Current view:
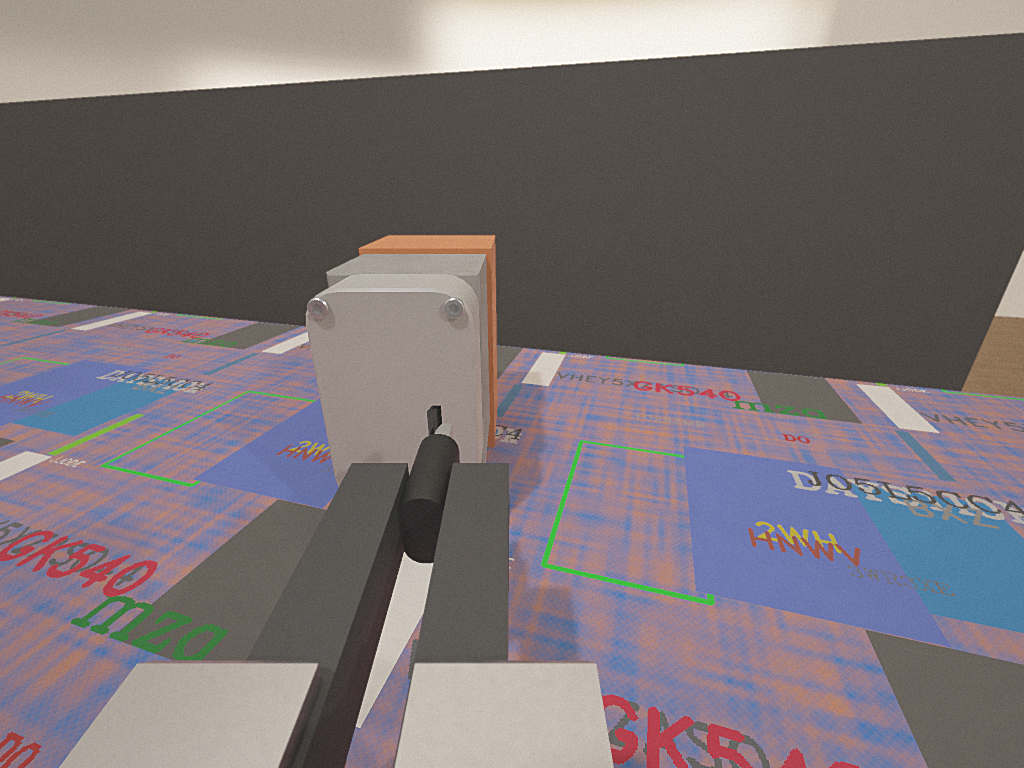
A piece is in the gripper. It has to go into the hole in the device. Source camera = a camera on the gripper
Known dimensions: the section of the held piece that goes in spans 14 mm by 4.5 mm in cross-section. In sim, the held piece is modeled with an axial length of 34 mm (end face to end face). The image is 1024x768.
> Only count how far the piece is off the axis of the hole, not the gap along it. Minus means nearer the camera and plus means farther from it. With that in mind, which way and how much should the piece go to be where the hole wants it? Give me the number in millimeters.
+9.6 mm
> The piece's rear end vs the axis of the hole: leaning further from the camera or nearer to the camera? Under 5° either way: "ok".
ok
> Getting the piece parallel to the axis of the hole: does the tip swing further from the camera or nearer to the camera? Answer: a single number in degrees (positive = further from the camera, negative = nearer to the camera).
-1
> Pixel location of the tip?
[445, 446]
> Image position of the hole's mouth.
[435, 425]
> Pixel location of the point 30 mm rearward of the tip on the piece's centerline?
[426, 519]
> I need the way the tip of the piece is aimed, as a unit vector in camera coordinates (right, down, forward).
[-0.01, -0.39, 0.92]
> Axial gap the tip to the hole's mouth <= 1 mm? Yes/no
no
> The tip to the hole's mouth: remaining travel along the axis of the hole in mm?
25.7 mm
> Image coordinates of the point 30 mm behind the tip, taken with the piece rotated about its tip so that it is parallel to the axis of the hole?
[426, 521]
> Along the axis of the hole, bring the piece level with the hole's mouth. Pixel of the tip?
[455, 403]
